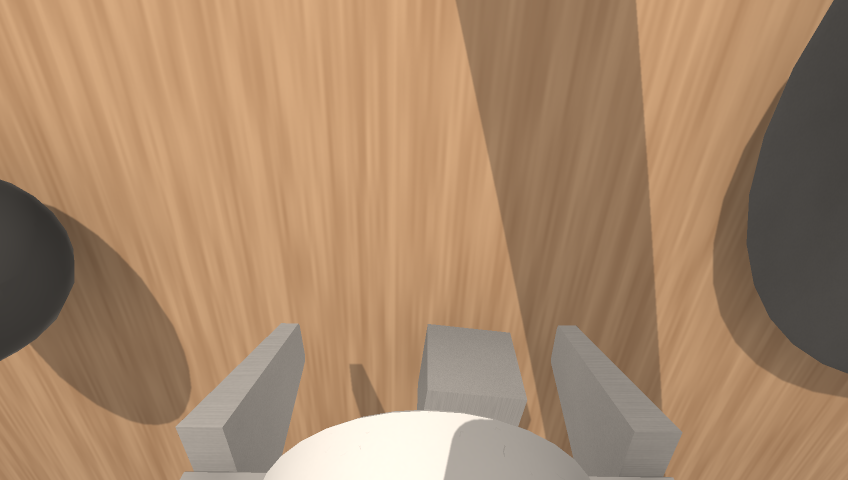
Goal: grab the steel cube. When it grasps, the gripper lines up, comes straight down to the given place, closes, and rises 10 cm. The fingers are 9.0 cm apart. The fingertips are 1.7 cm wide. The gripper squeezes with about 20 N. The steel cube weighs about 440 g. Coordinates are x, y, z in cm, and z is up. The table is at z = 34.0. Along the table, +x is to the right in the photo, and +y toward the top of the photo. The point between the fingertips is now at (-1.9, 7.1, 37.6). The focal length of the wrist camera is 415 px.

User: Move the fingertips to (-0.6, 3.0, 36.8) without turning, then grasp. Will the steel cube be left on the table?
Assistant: No

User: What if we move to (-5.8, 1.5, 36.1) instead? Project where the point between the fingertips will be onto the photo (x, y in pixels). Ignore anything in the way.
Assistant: (342, 413)

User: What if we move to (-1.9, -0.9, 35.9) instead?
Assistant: (427, 444)

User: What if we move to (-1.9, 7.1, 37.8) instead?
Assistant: (427, 346)

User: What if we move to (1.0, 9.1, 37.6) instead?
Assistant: (513, 298)

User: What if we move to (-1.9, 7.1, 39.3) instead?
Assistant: (427, 379)

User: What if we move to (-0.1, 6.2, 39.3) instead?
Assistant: (482, 399)

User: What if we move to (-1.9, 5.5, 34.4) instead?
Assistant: (427, 320)

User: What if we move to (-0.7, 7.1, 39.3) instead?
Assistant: (463, 379)
